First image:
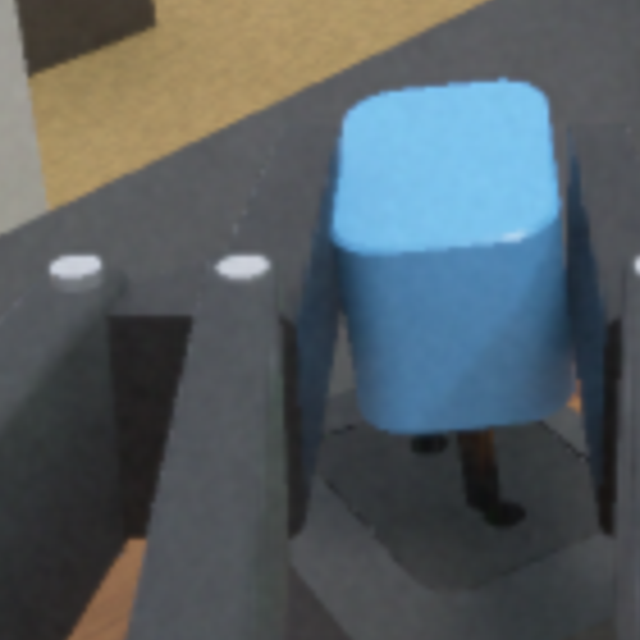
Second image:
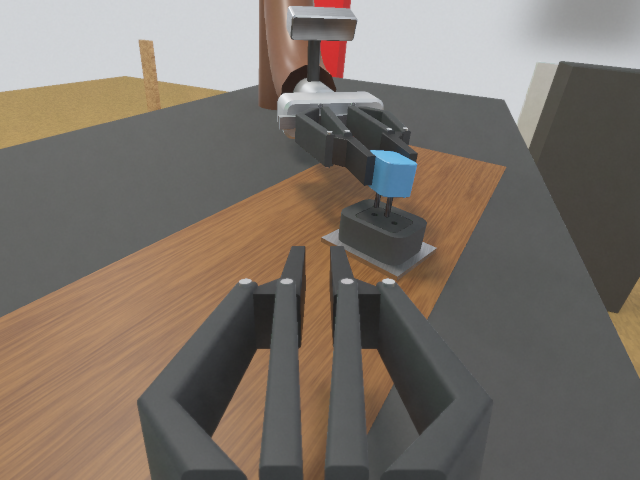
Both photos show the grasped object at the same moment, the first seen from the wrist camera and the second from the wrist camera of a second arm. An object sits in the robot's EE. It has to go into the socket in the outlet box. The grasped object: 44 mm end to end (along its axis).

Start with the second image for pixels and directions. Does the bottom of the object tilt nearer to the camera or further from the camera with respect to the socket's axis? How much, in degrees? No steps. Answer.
5° nearer
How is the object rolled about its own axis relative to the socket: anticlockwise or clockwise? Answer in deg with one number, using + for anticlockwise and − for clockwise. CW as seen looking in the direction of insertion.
-31
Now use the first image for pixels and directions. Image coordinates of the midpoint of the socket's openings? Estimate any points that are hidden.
(464, 477)
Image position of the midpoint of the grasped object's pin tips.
(482, 453)
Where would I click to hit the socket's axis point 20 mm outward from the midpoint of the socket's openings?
(457, 346)
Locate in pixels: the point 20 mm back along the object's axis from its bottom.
(465, 324)
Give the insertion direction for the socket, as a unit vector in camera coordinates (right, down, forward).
[0.05, 0.93, 0.37]
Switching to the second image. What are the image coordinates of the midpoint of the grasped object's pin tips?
(381, 211)
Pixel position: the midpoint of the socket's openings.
(384, 218)
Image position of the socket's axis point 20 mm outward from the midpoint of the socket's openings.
(388, 195)
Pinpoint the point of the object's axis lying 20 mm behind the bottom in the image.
(386, 187)
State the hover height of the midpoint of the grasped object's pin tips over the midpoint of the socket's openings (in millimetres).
5.2
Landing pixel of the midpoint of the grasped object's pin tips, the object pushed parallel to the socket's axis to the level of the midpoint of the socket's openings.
(380, 217)
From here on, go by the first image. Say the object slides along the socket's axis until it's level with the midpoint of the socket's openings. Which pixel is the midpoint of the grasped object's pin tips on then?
(484, 486)
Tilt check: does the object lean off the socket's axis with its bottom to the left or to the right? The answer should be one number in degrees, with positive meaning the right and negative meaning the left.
4
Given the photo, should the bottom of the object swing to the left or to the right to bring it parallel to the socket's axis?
left
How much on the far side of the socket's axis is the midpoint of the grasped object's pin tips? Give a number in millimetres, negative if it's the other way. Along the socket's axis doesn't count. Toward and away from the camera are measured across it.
-2.3
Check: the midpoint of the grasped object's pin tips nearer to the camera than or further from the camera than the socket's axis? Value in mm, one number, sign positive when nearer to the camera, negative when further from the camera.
2.3
